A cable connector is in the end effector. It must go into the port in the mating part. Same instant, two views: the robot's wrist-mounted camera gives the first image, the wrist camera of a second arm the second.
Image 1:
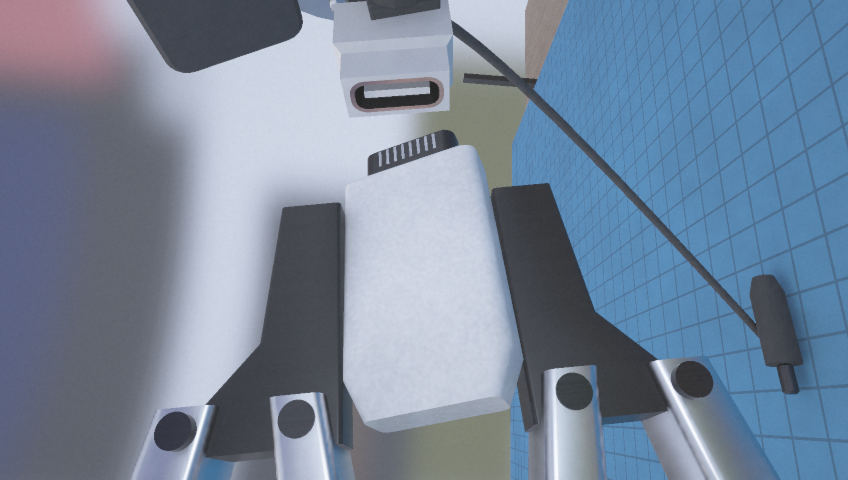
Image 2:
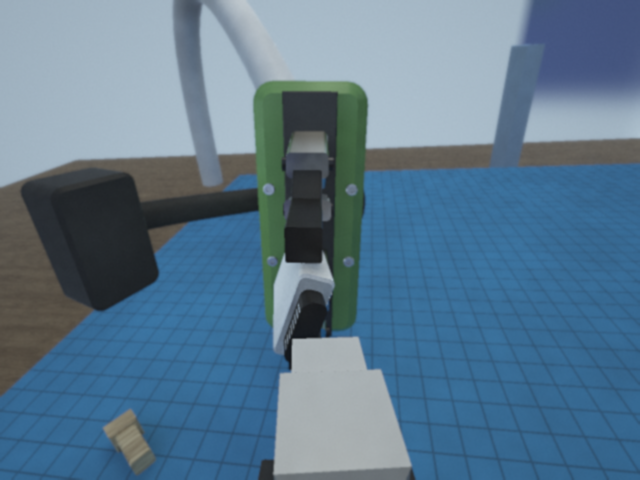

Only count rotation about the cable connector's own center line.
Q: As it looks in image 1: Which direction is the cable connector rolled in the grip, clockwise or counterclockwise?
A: Counterclockwise
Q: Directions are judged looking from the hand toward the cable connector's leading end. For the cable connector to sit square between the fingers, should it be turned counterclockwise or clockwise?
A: Clockwise
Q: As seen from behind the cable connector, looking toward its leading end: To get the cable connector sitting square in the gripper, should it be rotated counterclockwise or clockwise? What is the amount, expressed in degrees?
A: Clockwise, 18.8°
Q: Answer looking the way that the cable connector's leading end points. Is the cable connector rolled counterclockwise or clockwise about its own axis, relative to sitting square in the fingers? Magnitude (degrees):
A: Counterclockwise, 18.8°
